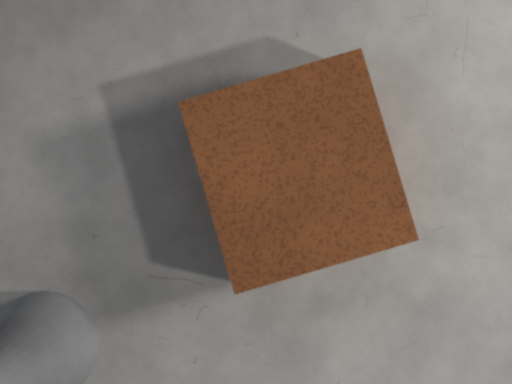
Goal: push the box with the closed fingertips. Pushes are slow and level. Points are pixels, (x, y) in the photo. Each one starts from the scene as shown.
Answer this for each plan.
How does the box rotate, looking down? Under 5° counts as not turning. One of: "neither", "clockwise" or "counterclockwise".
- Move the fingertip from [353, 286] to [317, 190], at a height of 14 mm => counterclockwise
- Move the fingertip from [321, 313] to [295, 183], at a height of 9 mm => neither
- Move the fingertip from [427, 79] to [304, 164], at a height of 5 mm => neither
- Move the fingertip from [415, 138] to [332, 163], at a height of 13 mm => neither
